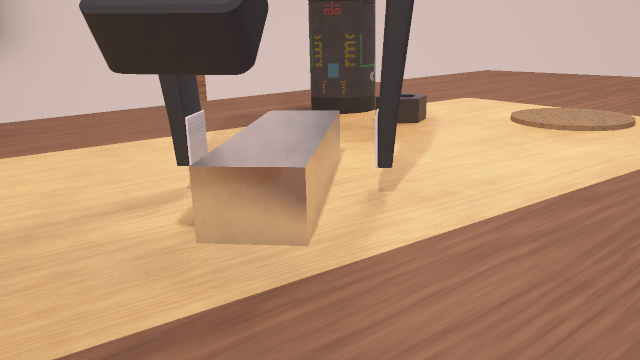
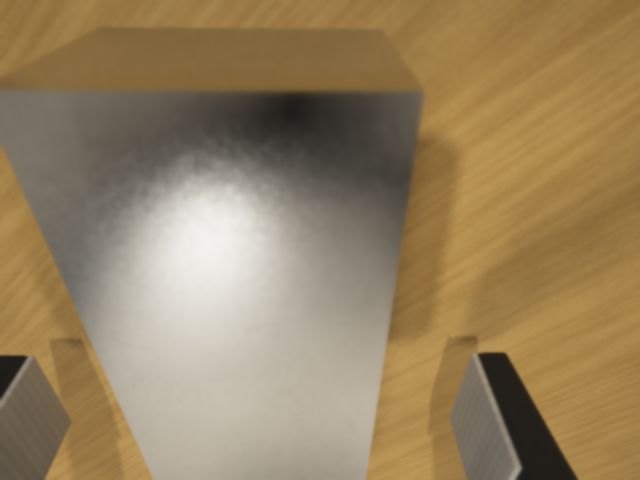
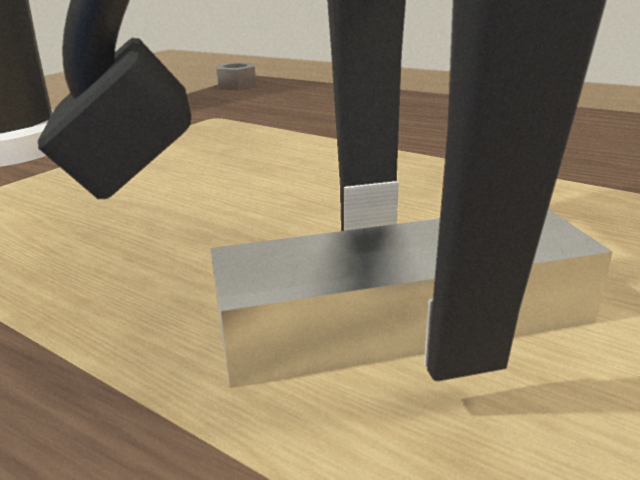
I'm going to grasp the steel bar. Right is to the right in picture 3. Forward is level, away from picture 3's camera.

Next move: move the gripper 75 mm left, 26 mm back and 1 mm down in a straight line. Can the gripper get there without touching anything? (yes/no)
yes
